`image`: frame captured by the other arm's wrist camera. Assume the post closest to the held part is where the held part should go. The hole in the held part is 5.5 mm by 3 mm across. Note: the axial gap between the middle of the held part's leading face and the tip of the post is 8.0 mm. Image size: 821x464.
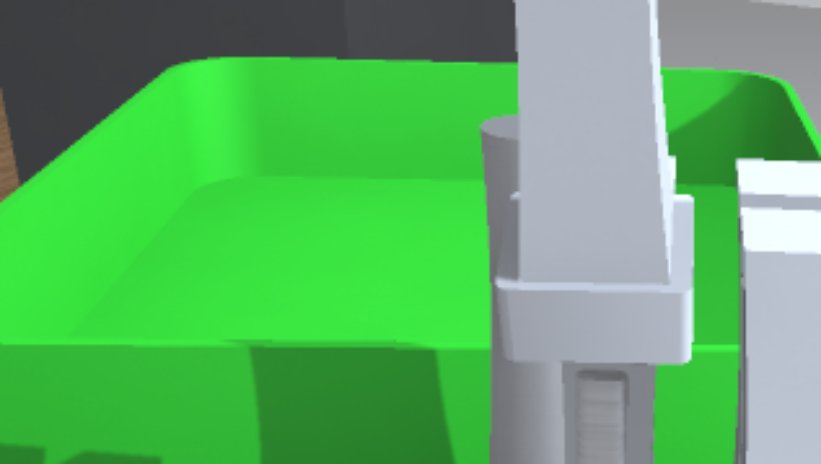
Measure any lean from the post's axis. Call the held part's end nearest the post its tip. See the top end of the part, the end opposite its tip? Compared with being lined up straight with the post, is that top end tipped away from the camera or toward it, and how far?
Toward the camera, 18 degrees.

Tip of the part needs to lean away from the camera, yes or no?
No

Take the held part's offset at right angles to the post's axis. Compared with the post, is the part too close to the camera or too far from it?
Too close

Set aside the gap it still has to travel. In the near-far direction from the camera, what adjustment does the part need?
Move it farther from the camera.

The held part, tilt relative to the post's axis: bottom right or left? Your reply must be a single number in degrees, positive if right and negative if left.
+2

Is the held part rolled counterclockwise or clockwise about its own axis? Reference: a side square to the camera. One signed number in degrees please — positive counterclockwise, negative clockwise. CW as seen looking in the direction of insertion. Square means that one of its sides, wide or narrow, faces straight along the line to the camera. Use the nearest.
-5
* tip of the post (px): (602, 374)
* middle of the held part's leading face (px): (602, 313)
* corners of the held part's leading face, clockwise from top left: (519, 263), (693, 266), (691, 366), (502, 363)
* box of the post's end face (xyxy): [576, 368, 627, 381]
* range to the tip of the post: 13.3 cm
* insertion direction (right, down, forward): [-0.04, 0.89, 0.46]
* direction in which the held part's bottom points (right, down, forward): [-0.02, 0.70, 0.71]
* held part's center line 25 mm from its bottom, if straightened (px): (604, 36)
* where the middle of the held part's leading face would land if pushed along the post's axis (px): (601, 391)
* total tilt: 18°
